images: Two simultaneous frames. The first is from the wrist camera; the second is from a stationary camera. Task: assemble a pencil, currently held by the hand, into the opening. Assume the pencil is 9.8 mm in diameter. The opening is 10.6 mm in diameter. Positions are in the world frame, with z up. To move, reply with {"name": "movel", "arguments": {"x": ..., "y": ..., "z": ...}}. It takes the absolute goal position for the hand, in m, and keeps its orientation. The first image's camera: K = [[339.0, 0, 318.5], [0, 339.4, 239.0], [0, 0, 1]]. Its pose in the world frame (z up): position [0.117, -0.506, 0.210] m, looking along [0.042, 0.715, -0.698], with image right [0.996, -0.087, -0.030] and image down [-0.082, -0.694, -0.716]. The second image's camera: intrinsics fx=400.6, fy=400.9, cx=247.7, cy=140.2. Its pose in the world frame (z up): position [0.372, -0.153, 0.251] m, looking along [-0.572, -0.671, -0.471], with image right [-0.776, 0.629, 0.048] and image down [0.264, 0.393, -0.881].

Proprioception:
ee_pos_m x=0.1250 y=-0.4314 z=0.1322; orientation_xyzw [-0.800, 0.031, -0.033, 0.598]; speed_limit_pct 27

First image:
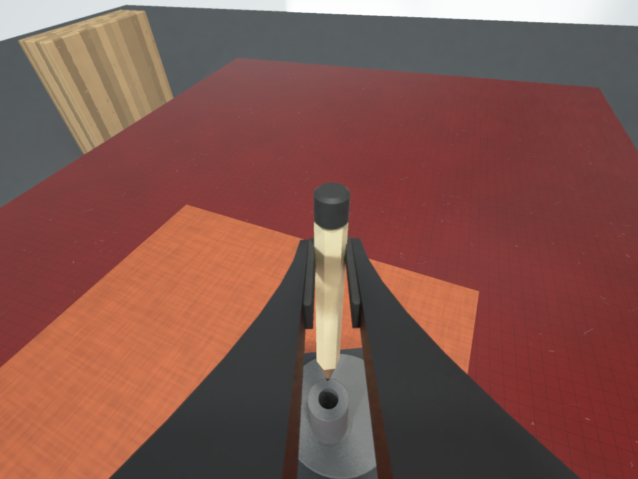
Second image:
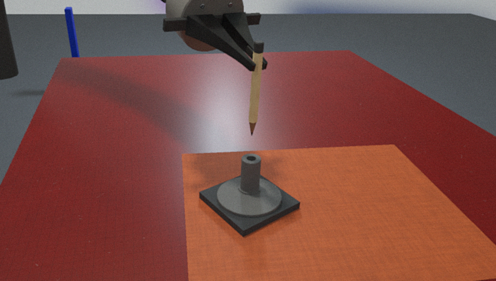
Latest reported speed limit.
27%
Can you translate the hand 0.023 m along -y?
{"name": "movel", "arguments": {"x": 0.1250, "y": -0.4544, "z": 0.1322}}
